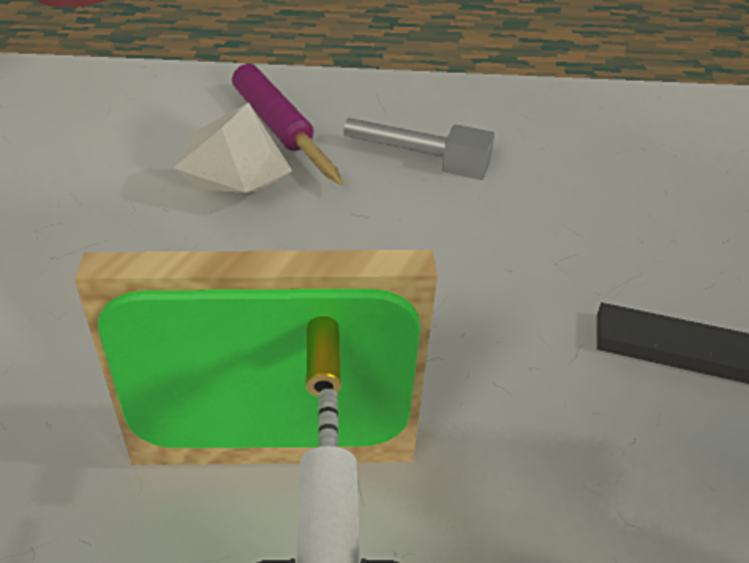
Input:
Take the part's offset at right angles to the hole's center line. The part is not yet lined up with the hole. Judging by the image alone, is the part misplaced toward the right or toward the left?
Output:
Toward the right
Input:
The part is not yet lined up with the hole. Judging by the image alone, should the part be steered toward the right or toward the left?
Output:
Toward the left
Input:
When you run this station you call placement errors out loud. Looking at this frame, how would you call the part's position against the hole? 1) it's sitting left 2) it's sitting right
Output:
2
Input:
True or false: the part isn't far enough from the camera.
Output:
True
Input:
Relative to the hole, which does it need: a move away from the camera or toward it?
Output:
away
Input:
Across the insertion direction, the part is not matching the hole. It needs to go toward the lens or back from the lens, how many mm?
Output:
Back from the lens, 4 mm.
